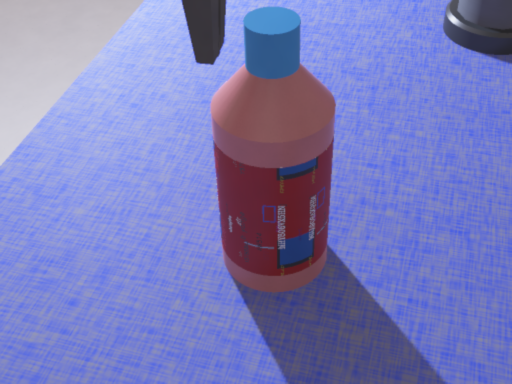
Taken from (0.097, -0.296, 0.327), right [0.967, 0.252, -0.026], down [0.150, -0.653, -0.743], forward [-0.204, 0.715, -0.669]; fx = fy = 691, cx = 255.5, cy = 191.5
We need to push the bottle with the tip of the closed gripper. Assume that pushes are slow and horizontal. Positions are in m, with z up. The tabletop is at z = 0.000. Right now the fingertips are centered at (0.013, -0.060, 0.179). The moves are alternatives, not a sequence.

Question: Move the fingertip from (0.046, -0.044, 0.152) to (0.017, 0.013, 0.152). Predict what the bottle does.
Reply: It starts to tip over.

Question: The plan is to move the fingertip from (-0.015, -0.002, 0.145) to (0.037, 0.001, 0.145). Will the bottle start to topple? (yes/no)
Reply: yes

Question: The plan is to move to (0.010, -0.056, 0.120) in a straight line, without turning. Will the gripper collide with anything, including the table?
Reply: No.
